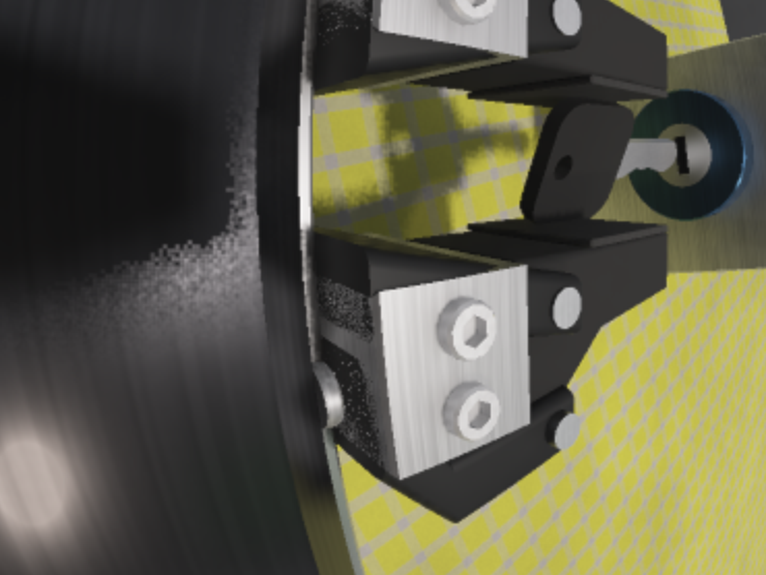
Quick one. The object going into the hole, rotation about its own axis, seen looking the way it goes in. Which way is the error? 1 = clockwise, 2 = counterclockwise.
1

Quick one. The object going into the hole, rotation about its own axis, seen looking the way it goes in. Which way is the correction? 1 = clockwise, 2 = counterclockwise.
2

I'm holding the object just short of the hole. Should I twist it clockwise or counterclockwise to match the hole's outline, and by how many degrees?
Counterclockwise, 31 degrees.

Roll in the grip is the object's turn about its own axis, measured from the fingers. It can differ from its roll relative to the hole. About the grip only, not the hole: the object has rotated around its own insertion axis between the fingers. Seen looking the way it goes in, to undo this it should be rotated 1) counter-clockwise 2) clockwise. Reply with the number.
1

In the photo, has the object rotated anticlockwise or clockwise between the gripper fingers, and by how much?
It has rotated 24° clockwise between the fingers.

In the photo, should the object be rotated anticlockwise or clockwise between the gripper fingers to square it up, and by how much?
It should be rotated 24° anticlockwise between the fingers.

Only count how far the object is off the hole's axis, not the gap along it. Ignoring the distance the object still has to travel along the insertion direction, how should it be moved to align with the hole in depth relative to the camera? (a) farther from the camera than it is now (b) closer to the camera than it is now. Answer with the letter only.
b

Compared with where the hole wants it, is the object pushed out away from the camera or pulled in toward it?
Pushed out

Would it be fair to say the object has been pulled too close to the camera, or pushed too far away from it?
pushed
